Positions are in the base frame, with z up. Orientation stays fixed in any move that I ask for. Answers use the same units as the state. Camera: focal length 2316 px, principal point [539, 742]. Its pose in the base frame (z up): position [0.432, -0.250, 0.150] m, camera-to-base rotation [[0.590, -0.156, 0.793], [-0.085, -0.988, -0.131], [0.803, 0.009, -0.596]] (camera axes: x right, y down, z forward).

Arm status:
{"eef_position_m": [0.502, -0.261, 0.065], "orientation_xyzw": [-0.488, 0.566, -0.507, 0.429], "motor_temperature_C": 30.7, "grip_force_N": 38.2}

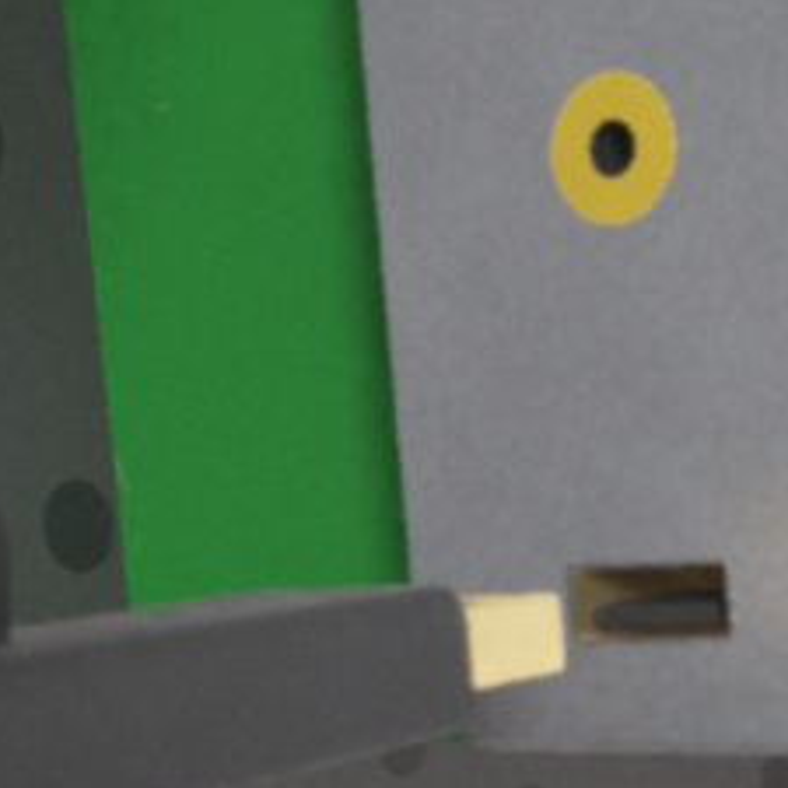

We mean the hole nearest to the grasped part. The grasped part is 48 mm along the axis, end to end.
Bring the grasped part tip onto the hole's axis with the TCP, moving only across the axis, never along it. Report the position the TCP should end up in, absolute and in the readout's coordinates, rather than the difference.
[0.502, -0.261, 0.065]
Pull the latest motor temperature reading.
30.7 C
